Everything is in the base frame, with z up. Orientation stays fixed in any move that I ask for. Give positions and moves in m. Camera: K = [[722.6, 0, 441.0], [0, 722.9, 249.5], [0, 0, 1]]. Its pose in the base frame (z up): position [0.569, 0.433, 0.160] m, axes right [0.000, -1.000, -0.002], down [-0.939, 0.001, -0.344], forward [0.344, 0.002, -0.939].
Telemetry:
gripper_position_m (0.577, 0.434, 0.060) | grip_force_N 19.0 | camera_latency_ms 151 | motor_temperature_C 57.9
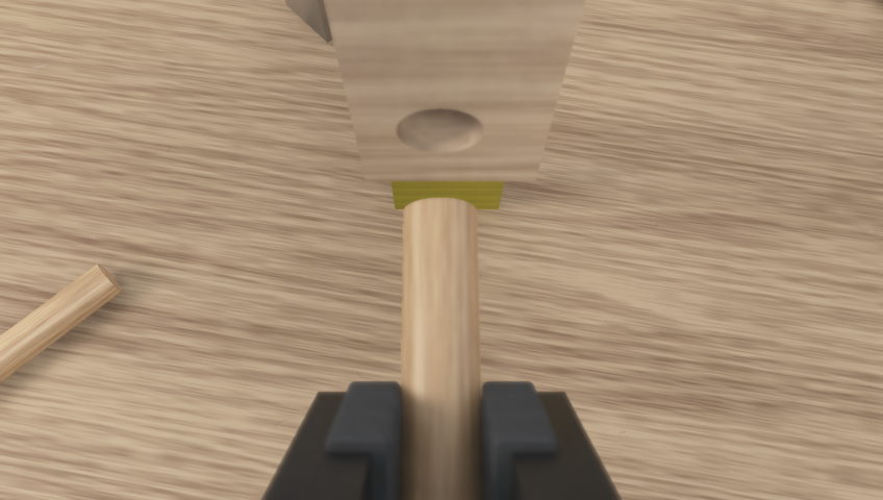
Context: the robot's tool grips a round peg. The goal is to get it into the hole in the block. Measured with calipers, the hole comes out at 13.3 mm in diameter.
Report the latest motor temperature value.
57.9 C
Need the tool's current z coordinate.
0.060 m
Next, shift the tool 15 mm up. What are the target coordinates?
(0.577, 0.434, 0.075)
